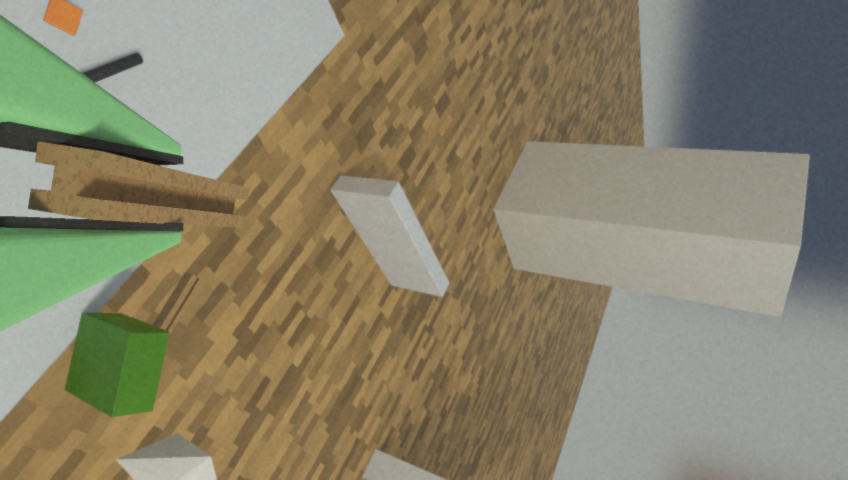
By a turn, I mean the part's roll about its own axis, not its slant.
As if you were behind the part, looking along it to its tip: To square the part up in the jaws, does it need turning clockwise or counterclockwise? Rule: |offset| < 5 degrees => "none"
Counterclockwise

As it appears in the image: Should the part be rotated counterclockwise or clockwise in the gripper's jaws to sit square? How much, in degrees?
Counterclockwise, 9 degrees
